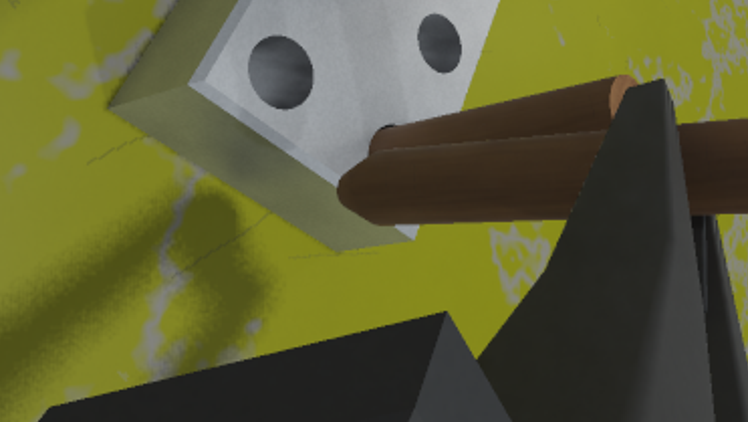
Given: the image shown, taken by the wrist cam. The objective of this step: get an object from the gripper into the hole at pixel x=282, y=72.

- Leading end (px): [351, 189]
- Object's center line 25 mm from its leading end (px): [448, 183]
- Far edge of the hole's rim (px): [312, 67]
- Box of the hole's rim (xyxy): [248, 35, 313, 109]
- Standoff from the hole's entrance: 17 mm
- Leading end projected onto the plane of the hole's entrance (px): [295, 200]
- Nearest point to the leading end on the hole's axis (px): [336, 56]
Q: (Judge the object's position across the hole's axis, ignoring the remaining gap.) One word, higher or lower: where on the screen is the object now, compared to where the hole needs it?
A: lower
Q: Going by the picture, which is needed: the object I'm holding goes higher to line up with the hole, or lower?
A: higher
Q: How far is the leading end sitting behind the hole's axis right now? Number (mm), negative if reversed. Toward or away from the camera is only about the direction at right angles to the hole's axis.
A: -4
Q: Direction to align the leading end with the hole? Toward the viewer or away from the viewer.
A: Away
